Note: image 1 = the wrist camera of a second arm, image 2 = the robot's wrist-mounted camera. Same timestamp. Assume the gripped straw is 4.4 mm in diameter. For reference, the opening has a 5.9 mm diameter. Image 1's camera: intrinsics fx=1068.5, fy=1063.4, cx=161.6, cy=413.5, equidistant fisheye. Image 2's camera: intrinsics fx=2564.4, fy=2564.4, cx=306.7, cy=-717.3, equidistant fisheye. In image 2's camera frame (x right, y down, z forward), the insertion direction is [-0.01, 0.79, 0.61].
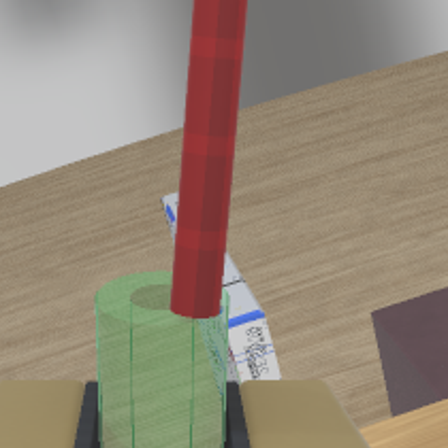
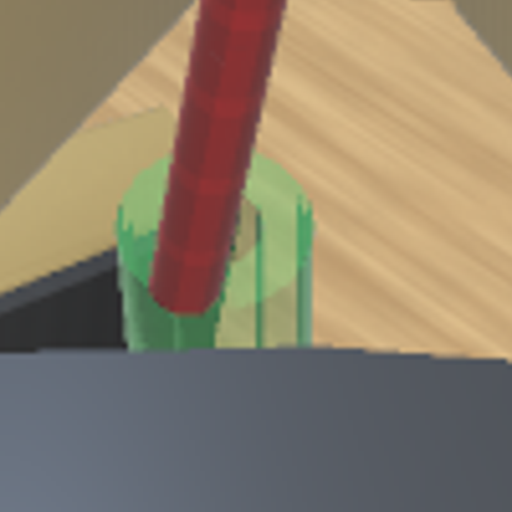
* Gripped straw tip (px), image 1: (194, 310)
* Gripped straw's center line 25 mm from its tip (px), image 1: (218, 25)
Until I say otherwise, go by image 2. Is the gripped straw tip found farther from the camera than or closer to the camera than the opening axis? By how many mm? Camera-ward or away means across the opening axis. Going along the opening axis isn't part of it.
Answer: Closer, 4.4 mm
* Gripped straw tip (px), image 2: (185, 284)
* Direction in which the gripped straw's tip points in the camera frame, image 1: [-0.07, 0.91, 0.41]
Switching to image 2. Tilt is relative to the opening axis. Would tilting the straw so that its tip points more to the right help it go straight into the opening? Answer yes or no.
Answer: yes
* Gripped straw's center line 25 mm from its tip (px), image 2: (231, 56)
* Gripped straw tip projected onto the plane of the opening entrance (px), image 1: (194, 314)
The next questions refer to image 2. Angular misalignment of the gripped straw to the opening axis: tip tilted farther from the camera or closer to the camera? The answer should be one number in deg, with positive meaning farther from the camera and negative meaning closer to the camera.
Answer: 1
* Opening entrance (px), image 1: (162, 296)
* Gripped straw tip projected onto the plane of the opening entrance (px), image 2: (185, 287)
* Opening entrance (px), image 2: (214, 226)
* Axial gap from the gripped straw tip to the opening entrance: 0.4 mm
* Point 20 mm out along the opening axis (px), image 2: (208, 43)
